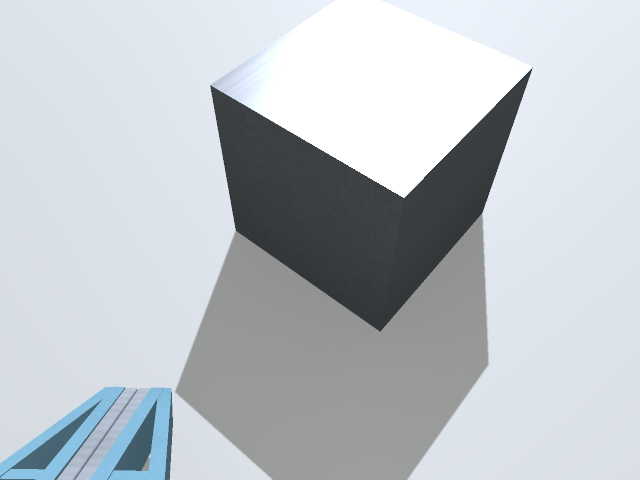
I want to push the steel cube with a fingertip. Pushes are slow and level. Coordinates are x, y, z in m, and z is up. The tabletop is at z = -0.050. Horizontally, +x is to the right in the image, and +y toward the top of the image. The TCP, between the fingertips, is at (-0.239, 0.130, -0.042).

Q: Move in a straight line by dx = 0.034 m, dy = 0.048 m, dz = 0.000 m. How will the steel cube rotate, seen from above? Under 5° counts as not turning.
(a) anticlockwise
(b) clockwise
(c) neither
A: b
